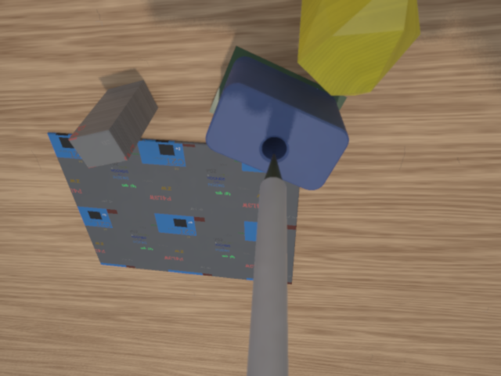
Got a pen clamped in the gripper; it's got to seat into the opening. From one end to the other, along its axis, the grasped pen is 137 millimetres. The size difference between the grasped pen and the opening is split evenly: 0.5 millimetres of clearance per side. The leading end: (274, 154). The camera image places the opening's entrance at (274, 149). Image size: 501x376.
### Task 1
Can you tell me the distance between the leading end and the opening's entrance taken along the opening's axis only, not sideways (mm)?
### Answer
5
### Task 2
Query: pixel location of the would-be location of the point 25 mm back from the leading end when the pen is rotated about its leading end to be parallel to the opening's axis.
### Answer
(273, 181)
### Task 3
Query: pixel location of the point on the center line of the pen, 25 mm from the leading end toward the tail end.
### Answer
(273, 187)
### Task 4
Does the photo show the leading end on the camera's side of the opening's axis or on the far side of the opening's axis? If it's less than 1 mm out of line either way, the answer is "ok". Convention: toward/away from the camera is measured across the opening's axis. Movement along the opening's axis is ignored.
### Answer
ok
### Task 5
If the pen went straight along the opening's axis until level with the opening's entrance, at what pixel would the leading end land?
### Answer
(274, 150)
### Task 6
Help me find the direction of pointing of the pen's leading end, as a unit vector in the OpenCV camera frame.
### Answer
[0.06, -0.61, 0.79]
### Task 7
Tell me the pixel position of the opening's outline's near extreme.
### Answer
(274, 137)
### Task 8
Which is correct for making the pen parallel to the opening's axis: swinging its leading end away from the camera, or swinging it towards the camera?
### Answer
away
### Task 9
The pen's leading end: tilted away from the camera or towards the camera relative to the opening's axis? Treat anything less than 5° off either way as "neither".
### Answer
towards
